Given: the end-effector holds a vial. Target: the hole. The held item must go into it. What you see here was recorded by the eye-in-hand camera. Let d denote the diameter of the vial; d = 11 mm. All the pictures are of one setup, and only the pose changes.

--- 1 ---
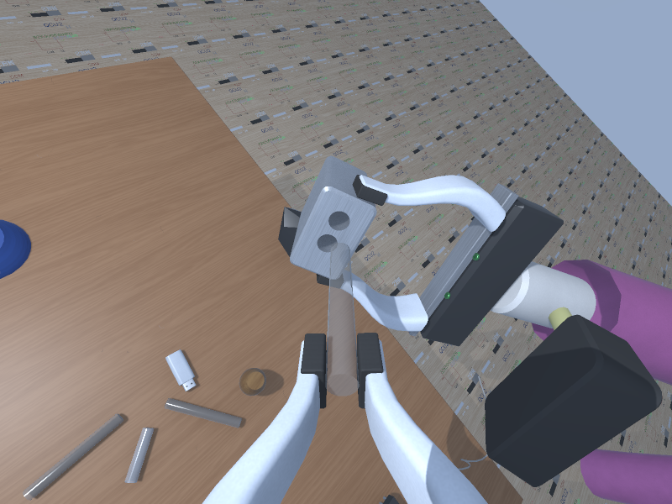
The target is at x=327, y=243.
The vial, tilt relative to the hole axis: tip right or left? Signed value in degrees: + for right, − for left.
0
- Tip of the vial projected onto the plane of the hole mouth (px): x=340, y=244

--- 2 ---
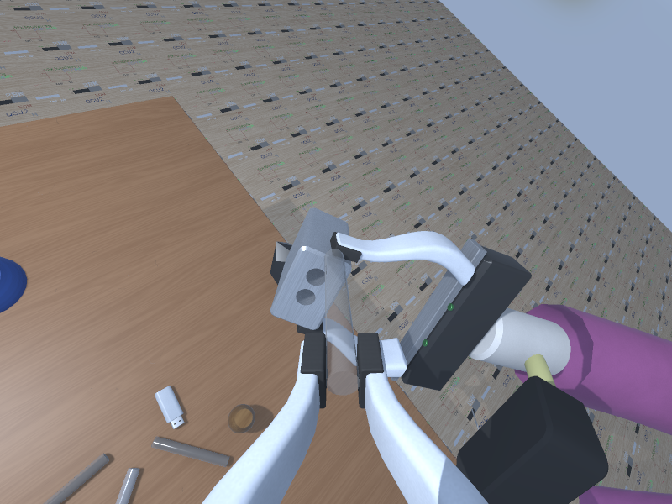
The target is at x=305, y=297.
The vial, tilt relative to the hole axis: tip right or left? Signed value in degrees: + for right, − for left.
-2
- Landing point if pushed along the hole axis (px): x=334, y=256
